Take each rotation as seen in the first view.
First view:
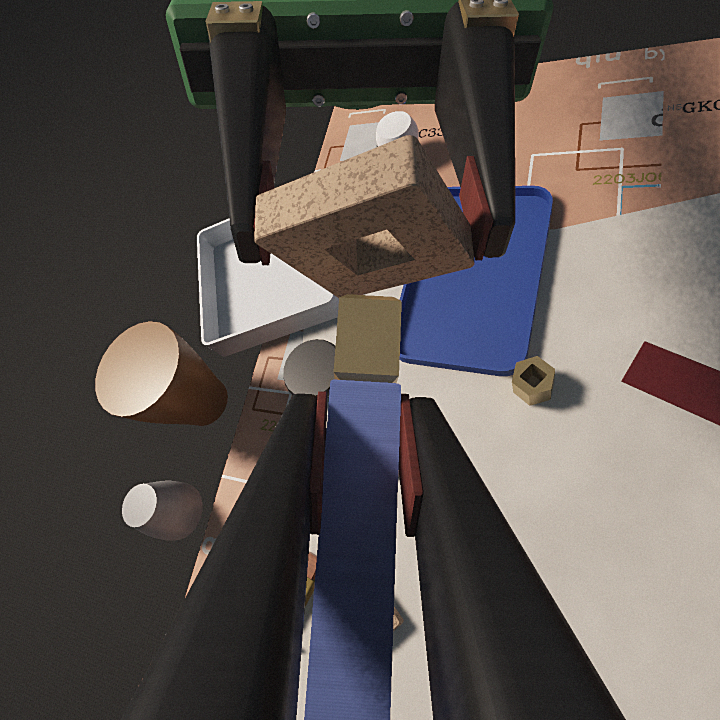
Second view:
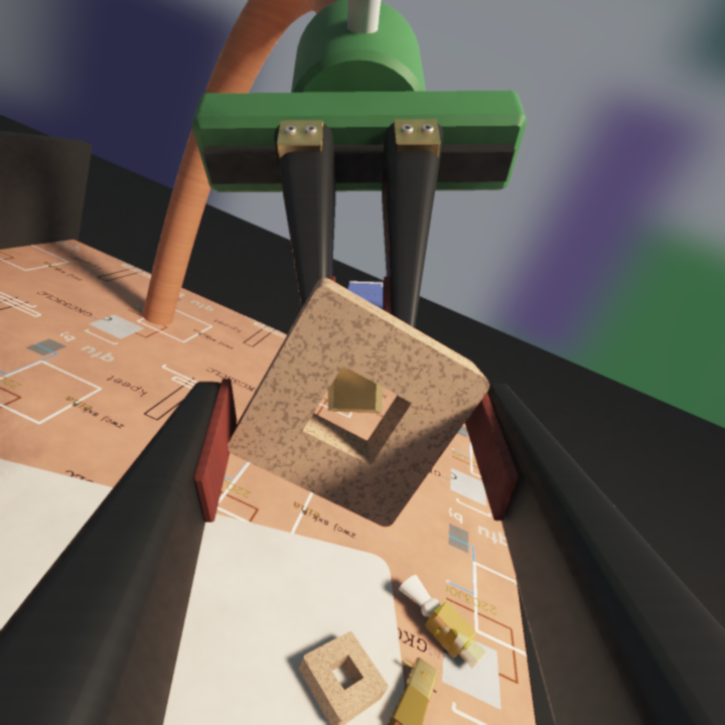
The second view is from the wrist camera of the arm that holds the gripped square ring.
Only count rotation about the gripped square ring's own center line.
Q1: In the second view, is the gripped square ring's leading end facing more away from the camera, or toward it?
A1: Away
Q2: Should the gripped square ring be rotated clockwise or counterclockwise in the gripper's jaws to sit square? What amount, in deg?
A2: 29° clockwise
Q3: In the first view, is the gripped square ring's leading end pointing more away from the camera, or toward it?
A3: Toward
